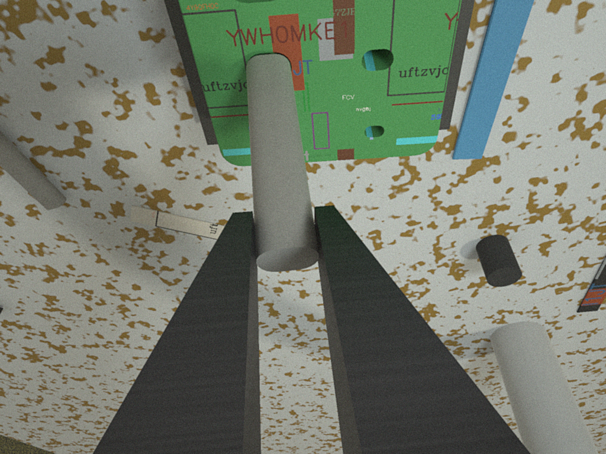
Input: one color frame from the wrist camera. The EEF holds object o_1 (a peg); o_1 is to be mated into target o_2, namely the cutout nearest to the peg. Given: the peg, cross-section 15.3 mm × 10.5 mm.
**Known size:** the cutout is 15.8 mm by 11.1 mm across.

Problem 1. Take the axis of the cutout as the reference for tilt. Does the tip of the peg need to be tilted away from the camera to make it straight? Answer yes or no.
yes

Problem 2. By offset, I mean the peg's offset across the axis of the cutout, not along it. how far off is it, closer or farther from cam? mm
closer, 1 mm

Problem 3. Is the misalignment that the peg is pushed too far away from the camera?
No

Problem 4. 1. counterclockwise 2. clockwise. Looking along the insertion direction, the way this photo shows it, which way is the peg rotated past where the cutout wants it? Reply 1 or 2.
2

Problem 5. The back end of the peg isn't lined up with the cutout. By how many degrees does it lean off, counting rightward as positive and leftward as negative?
+7.2°
